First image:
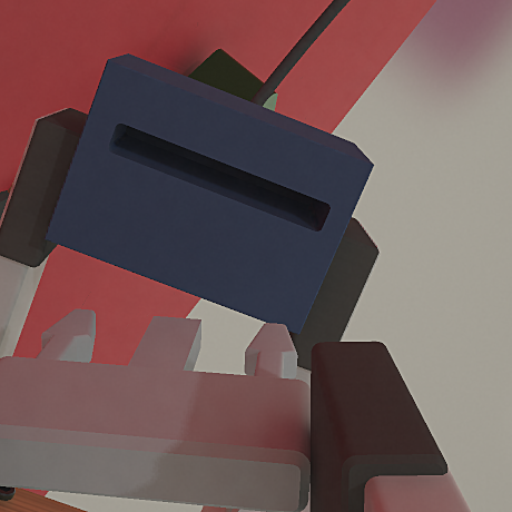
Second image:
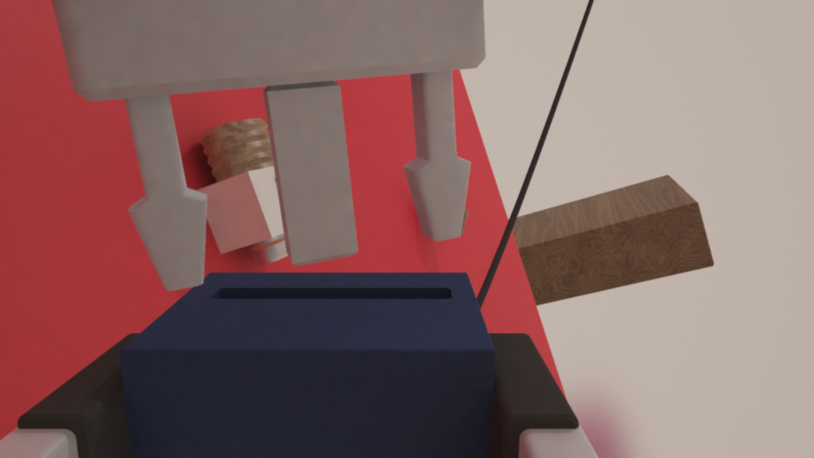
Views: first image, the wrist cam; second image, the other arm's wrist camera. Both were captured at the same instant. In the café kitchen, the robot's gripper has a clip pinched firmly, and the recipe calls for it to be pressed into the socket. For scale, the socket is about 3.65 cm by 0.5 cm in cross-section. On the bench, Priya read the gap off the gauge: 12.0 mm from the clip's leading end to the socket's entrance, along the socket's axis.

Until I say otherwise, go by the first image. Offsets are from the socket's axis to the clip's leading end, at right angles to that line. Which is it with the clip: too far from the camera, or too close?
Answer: Too far from the camera, 21.5 mm.
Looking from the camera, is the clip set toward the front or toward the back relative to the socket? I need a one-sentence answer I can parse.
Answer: It is set toward the back.
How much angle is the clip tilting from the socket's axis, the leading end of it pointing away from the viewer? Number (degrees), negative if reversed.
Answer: -2
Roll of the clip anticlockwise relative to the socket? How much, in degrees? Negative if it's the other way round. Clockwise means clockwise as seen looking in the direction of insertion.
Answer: 19
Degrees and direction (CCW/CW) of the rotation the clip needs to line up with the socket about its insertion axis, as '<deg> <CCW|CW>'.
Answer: 19 CW
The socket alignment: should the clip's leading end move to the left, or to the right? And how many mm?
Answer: 2.2 mm right
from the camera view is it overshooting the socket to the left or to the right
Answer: to the left
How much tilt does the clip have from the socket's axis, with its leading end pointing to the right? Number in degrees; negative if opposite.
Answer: 5
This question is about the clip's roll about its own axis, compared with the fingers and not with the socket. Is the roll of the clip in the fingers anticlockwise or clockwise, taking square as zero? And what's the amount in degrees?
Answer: 3° clockwise
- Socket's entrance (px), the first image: (220, 178)
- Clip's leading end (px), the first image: (178, 330)
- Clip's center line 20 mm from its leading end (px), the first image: (149, 396)
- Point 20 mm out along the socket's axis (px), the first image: (216, 208)
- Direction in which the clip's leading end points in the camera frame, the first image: [0.10, -0.24, 0.97]
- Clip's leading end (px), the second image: (322, 256)
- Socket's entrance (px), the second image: (333, 293)
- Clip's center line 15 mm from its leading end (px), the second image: (304, 119)
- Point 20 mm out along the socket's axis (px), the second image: (329, 163)
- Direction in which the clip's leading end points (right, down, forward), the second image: [0.08, 0.96, 0.28]
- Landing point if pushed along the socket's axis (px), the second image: (325, 355)
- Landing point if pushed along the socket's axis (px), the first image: (183, 301)
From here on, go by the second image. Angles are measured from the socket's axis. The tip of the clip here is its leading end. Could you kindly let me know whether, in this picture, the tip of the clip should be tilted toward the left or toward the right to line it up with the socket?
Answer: The tip should be tilted toward the left.
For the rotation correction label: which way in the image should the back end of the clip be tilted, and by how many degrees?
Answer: Right, 5°
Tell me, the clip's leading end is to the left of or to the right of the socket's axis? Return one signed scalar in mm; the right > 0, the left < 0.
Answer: -1.2
